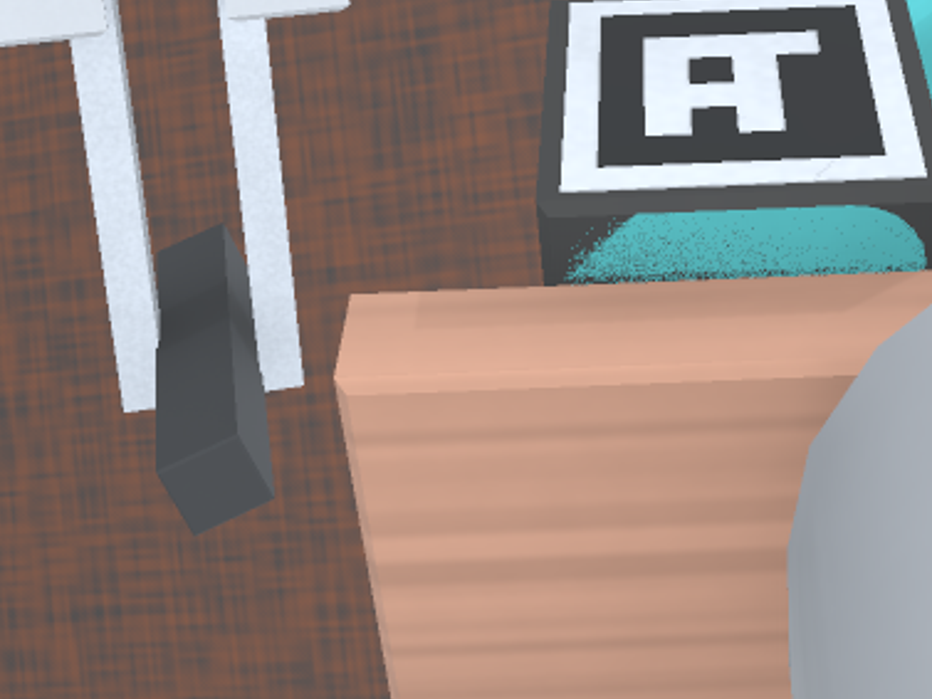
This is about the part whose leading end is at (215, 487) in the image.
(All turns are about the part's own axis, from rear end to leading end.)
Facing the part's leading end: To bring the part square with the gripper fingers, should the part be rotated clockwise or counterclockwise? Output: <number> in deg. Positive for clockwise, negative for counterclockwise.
+19
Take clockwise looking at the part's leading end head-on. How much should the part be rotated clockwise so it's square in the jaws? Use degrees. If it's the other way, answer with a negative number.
+19
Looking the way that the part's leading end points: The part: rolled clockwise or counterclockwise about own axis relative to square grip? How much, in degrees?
Clockwise, 19°
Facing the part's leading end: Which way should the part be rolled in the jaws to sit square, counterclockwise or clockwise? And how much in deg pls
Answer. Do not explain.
Clockwise, 19°
